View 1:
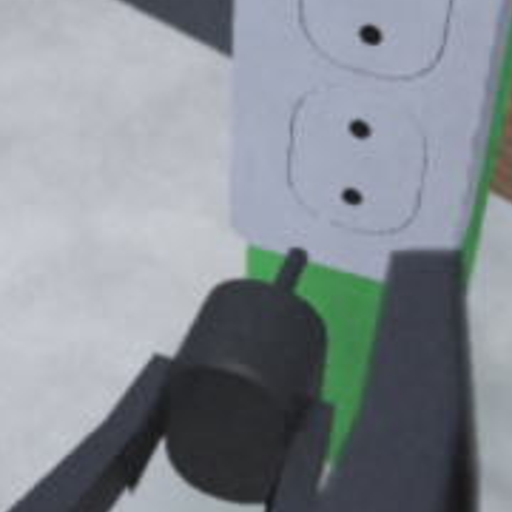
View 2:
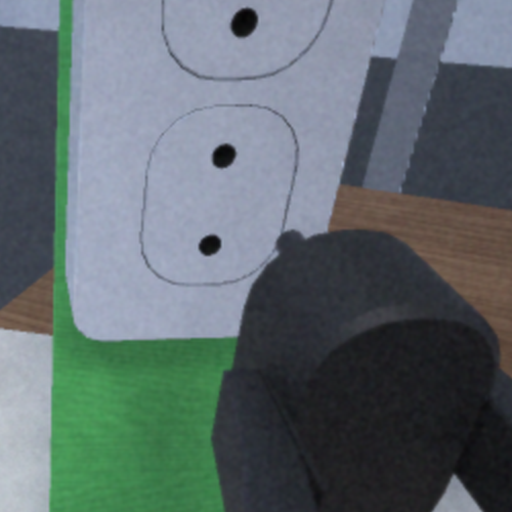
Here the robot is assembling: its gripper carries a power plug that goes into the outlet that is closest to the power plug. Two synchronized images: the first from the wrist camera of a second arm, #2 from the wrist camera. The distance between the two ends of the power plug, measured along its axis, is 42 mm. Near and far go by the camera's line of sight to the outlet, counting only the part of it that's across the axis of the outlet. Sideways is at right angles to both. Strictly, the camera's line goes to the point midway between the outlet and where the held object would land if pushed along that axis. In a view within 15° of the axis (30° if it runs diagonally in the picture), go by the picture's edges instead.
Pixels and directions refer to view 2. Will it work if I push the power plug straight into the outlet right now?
Yes. It's lined up and straight, so slide it straight in.
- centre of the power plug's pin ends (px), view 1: (296, 289)
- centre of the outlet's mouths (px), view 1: (355, 163)
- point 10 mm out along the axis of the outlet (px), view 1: (342, 191)
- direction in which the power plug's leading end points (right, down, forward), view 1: [0.26, -0.70, 0.66]
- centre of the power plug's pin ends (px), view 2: (276, 295)
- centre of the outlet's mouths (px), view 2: (216, 202)
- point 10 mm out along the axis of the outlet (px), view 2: (228, 220)
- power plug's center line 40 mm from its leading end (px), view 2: (369, 441)
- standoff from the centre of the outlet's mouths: 42.6 mm
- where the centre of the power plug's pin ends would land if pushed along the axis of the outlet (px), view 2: (217, 202)
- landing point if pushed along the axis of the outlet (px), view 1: (356, 164)
